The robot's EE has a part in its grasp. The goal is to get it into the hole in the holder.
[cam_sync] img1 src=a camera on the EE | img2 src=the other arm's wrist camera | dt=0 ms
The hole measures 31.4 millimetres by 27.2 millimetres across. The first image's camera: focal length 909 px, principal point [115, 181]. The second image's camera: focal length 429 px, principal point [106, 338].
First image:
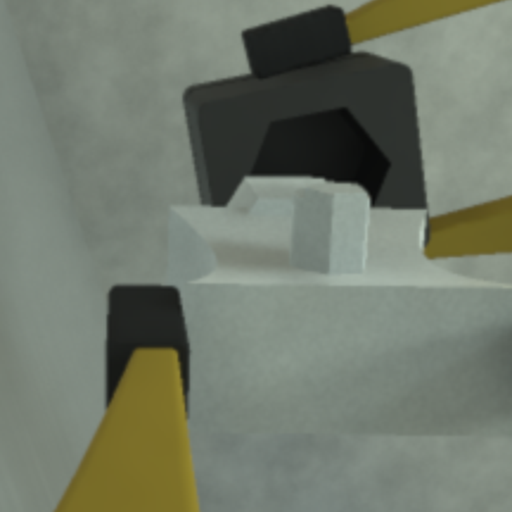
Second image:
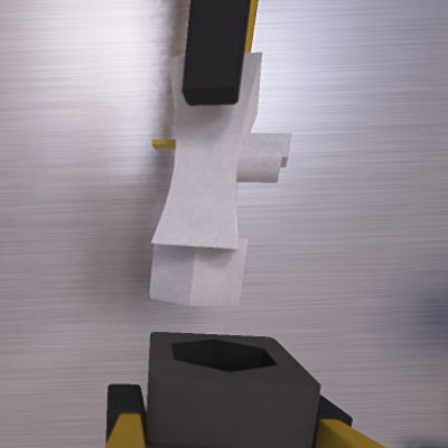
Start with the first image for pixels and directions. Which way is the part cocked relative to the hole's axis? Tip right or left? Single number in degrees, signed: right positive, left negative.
4
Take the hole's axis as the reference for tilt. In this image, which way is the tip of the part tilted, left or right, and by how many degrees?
Right, 4 degrees
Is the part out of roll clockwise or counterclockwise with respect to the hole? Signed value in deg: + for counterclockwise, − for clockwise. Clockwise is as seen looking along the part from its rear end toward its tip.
-12
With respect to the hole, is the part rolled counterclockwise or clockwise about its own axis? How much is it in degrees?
12 degrees clockwise
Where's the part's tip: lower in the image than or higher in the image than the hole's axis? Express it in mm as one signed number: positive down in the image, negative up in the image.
9.2
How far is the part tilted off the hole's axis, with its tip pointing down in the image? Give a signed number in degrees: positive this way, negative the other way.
2
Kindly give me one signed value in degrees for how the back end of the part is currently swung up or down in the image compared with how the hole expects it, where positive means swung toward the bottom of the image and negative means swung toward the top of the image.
-2°
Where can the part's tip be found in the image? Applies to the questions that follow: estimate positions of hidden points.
[279, 240]
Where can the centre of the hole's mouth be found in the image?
[317, 178]
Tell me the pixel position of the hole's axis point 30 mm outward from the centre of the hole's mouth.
[364, 219]
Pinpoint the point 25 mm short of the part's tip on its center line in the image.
[304, 281]
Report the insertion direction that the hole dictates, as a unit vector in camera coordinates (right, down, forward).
[-0.06, -0.24, 0.97]
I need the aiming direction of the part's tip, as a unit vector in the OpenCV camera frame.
[0.01, -0.21, 0.98]
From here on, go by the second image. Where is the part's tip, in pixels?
[195, 300]
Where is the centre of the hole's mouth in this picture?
[220, 353]
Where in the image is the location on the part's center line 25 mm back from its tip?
[205, 215]
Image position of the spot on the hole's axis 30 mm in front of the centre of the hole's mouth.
[231, 245]
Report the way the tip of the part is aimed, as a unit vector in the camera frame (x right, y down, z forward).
[-0.07, 0.97, 0.22]
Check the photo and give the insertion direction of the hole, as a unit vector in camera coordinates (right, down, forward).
[-0.02, 0.96, 0.27]
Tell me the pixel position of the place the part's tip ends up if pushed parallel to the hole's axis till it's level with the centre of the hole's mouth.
[192, 340]
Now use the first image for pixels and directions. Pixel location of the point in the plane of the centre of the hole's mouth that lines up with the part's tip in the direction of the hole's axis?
[265, 221]
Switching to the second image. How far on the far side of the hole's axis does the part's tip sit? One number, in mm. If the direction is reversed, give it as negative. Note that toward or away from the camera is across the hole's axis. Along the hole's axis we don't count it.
11.0
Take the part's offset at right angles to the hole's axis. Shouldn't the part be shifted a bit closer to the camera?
Yes
